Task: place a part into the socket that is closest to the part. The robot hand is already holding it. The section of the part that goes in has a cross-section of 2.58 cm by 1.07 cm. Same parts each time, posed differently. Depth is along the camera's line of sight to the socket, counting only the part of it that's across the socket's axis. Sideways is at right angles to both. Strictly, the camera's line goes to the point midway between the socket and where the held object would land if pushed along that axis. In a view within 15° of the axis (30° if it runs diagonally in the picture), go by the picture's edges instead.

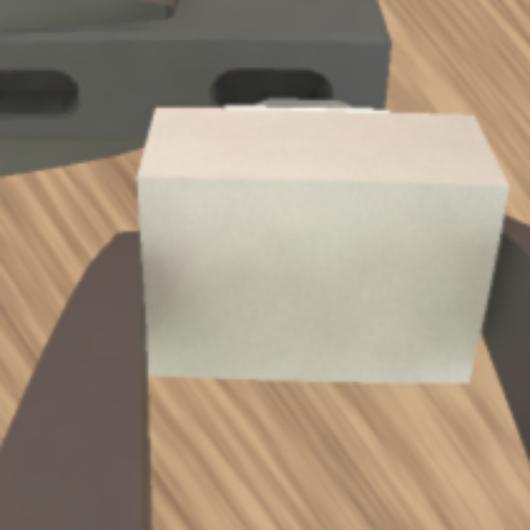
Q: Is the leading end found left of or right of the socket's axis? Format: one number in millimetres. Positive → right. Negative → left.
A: 7.1

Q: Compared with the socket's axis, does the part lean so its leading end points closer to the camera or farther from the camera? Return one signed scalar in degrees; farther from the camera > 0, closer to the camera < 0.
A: 7.2

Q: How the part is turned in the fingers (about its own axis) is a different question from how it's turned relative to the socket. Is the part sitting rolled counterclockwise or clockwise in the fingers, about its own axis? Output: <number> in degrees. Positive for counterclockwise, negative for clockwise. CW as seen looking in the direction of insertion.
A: -0.4

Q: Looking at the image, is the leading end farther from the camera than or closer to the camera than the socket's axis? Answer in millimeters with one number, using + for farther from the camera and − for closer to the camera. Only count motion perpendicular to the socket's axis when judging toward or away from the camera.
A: 3.0

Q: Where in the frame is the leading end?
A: (303, 120)

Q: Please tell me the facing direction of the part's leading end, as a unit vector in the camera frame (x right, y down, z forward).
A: [0.13, -0.51, 0.85]

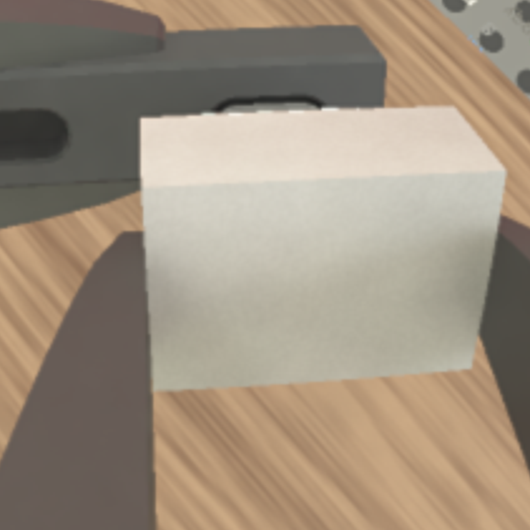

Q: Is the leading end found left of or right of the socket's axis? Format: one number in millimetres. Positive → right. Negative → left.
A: 0.0

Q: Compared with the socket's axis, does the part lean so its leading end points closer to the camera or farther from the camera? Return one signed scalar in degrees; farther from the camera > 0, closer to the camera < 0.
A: 0.0

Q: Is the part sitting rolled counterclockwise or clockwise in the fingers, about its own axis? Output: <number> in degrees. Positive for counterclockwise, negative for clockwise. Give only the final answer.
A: 0.0

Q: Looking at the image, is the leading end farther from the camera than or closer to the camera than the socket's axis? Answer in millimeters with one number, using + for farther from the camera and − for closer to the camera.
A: 0.0

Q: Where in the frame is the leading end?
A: (269, 124)

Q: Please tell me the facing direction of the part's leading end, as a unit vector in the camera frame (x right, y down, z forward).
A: [0.00, -0.49, 0.87]

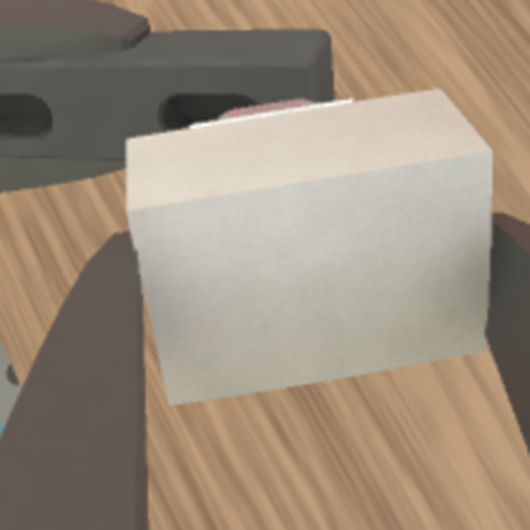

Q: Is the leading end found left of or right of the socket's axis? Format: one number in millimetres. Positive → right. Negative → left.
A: 18.2

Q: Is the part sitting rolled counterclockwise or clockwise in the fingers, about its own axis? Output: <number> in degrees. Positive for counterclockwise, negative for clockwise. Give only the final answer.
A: 7.4

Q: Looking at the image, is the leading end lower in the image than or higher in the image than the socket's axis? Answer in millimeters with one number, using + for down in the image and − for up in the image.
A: -9.1

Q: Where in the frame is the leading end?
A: (268, 124)

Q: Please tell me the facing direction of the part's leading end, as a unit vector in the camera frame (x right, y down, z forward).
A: [0.00, -0.49, 0.87]

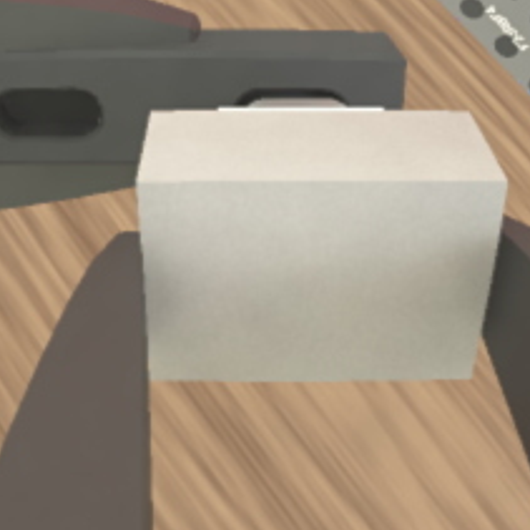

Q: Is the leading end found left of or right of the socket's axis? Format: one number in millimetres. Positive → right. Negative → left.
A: 0.9

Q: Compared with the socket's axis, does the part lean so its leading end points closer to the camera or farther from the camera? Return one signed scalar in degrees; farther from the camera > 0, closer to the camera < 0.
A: -5.2

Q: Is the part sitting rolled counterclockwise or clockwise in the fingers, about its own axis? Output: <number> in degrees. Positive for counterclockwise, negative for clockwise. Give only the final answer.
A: 0.3

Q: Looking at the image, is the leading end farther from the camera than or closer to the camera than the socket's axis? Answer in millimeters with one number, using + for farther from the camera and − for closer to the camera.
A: -2.4

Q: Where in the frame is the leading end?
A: (296, 119)

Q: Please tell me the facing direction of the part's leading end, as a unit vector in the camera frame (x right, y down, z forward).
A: [0.11, -0.51, 0.85]

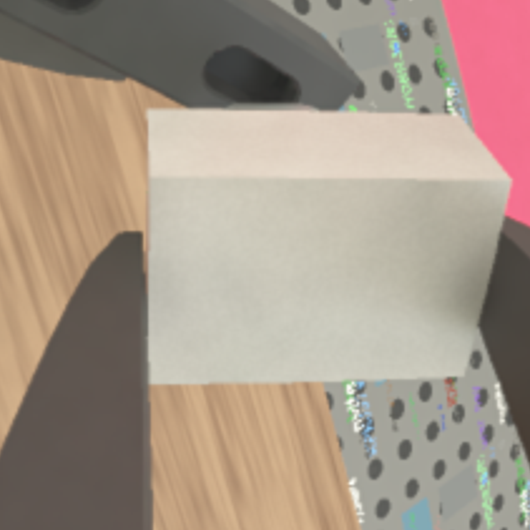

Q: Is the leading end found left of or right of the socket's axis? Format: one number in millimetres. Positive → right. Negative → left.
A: -1.9

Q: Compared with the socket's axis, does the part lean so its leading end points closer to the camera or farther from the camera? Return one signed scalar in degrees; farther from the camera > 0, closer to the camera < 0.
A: 16.4

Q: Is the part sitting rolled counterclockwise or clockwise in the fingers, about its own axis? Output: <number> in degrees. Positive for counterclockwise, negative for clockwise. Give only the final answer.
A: -3.4

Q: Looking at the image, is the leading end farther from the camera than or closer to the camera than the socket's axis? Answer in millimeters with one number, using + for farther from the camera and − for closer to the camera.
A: 0.8

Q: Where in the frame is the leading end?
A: (269, 124)

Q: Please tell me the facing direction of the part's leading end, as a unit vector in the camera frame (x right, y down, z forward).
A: [0.00, -0.49, 0.87]

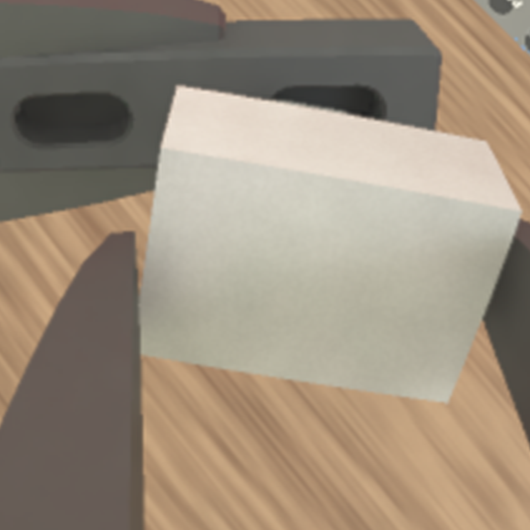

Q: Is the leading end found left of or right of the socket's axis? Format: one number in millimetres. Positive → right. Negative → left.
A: -5.4

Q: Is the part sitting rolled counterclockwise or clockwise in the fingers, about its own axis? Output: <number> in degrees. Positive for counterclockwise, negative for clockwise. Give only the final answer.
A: -9.8

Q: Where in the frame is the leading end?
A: (306, 125)

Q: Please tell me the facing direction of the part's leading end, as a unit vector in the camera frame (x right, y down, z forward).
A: [0.14, -0.48, 0.86]
